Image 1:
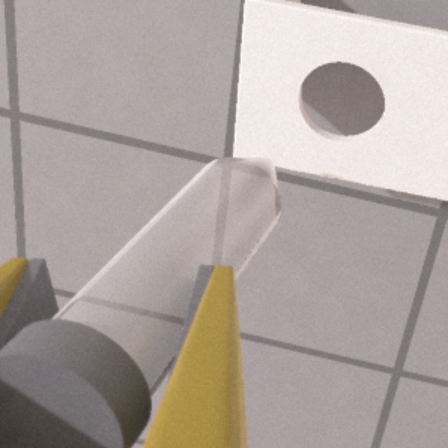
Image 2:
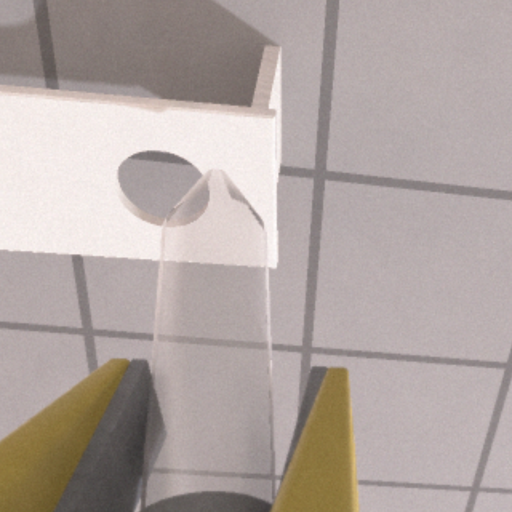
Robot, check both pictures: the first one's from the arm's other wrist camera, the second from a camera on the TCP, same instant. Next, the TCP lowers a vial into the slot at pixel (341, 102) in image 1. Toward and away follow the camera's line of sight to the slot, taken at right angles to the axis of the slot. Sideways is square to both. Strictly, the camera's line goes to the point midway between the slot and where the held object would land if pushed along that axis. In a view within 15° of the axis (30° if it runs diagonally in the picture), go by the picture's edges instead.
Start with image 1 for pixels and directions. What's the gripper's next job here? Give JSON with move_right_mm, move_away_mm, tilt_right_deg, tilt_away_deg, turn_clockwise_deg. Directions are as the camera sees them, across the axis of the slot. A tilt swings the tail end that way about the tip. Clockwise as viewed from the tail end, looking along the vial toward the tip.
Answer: {"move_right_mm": 8.6, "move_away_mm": -13.1, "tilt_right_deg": 8, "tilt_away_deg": 3, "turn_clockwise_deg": 0}

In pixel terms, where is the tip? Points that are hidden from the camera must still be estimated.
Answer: (264, 167)

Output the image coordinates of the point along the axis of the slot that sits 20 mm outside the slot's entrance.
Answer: (323, 152)

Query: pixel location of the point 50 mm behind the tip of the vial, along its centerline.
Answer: (142, 310)

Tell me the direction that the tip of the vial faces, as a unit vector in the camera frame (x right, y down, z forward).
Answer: [0.25, -0.46, 0.85]

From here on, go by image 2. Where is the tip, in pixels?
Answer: (216, 178)

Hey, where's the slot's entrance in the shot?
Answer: (162, 189)

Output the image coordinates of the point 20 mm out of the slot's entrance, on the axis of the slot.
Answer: (140, 259)

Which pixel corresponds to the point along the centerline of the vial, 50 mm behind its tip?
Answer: (211, 421)

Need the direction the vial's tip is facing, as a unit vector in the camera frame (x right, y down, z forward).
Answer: [-0.16, -0.74, 0.65]

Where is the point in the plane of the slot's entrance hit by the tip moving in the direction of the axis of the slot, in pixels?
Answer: (224, 143)

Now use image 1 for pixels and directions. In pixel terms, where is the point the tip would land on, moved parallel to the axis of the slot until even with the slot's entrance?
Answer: (277, 141)

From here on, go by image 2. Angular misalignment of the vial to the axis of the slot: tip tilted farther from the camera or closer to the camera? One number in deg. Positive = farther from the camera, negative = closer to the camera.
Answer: -2

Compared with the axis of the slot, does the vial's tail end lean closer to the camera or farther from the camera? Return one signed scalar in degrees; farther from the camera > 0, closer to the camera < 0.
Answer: 2
